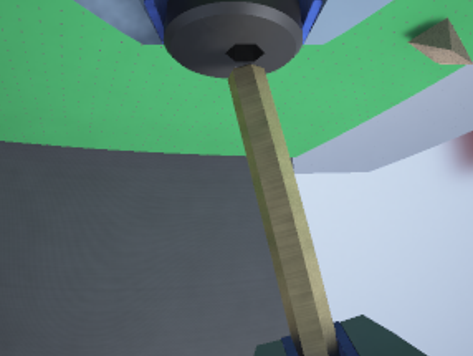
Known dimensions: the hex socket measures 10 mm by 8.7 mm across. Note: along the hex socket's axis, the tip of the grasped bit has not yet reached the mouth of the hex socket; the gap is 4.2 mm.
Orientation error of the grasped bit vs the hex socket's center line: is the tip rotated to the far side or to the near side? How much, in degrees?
0°

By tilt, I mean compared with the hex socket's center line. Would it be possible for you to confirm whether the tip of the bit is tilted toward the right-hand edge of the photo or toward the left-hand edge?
It is tilted toward the left-hand edge.

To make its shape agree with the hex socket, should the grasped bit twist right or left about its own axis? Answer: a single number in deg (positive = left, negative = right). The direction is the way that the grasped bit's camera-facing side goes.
-14

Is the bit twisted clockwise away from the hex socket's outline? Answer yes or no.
No
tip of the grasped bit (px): x=245, y=72
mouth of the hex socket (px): x=245, y=53
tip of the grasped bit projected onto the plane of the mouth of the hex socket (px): x=244, y=57
